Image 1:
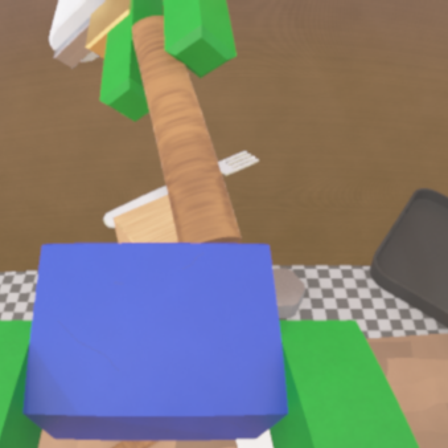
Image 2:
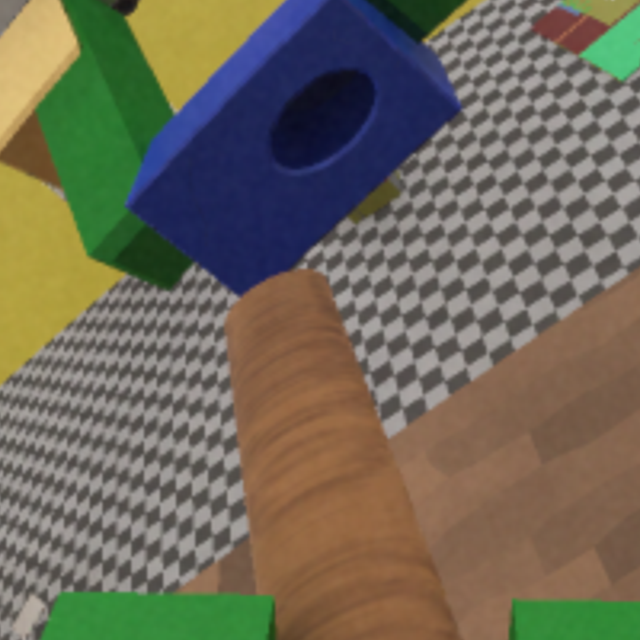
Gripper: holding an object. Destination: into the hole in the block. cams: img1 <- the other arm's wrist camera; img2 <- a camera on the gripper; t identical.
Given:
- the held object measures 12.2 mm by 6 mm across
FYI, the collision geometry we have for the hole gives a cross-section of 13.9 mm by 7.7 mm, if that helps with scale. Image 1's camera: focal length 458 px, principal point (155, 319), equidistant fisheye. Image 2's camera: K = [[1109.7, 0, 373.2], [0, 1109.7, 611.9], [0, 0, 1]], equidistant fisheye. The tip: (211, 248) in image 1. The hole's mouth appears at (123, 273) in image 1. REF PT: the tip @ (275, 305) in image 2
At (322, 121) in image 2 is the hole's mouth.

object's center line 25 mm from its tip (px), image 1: (187, 156)
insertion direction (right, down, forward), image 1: [0.00, 0.91, -0.41]
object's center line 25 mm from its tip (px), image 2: (299, 404)
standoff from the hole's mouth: 10 mm
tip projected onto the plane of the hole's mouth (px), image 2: (277, 266)
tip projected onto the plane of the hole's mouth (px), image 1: (214, 296)

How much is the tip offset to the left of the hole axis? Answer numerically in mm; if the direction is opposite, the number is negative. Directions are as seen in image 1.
-16

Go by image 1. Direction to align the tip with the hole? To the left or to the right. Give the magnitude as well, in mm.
16 mm left

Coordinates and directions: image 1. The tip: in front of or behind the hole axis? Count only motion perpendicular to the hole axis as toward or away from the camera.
behind

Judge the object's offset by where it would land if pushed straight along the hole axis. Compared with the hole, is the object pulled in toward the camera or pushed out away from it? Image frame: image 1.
Pushed out

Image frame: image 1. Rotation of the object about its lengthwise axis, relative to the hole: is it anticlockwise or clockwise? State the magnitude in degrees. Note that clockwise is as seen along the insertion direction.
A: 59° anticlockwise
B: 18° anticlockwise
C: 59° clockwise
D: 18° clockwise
D

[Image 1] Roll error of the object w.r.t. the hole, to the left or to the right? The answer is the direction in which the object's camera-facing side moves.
left

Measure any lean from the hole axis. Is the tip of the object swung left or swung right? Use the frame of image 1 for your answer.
It's swung right.

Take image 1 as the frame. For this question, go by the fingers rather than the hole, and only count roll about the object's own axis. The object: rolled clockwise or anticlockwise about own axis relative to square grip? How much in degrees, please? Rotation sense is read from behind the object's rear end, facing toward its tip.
28° anticlockwise
